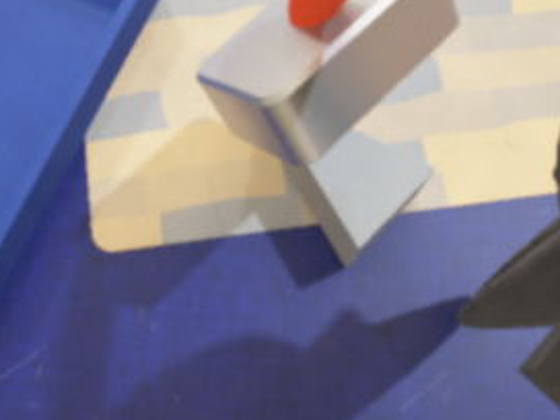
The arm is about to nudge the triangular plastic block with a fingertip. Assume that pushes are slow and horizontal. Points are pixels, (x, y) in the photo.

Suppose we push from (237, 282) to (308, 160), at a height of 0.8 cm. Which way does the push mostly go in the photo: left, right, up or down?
up

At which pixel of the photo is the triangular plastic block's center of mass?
(343, 180)

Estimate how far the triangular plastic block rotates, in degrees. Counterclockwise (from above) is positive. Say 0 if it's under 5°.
-36
